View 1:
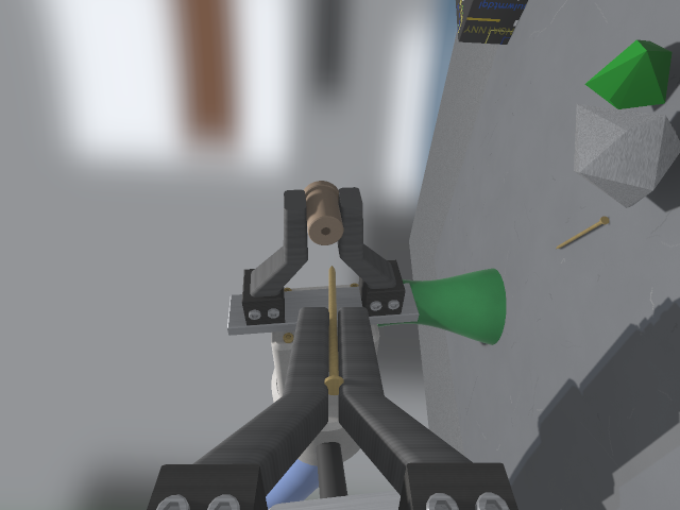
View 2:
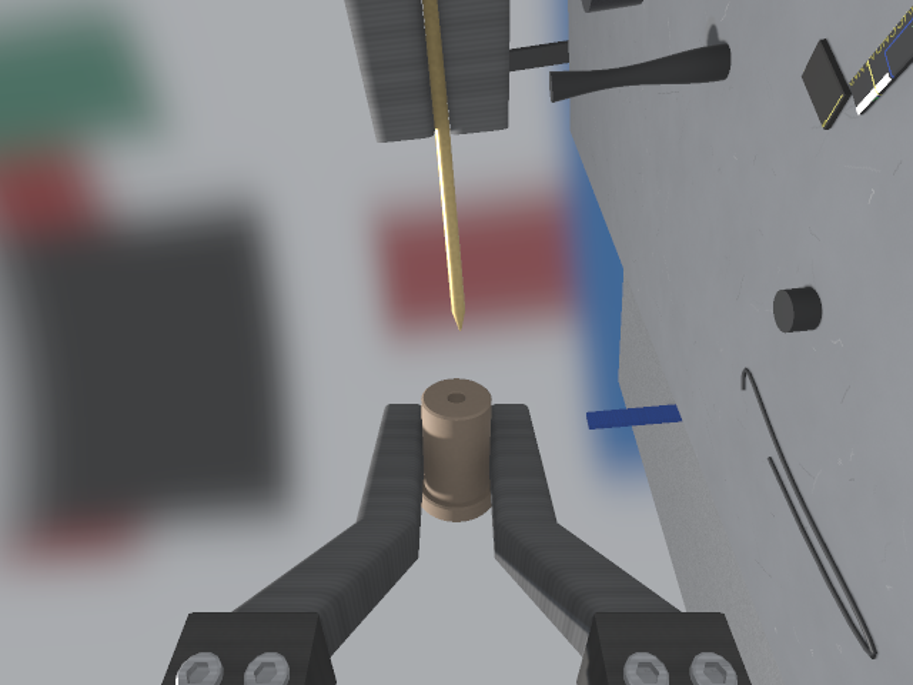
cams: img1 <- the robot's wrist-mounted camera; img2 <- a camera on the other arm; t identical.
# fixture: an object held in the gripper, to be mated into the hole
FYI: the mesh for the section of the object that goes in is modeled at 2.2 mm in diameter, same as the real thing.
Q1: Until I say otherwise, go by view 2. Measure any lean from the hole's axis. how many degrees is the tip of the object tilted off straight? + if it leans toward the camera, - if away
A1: +11°
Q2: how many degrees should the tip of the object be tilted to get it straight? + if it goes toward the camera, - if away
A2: -11°
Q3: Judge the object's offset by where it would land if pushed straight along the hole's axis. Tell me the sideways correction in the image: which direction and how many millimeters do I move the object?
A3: Left, 0.6 mm
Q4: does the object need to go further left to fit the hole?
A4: yes
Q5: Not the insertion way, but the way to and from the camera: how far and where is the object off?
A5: 3.2 mm too close to the camera
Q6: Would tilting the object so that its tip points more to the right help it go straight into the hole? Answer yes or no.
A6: no
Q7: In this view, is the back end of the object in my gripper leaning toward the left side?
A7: Yes
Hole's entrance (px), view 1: (325, 231)
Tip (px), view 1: (331, 265)
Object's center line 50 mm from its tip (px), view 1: (333, 369)
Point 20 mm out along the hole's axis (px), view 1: (331, 266)
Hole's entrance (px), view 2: (456, 396)
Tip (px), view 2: (460, 330)
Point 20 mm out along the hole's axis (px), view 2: (456, 297)
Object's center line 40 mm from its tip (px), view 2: (436, 61)
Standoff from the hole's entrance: 15.6 mm
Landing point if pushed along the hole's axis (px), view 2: (460, 407)
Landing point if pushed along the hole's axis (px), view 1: (327, 238)
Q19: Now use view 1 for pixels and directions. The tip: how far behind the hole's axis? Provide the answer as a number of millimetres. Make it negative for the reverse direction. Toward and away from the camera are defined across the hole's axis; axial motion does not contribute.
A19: +3.2
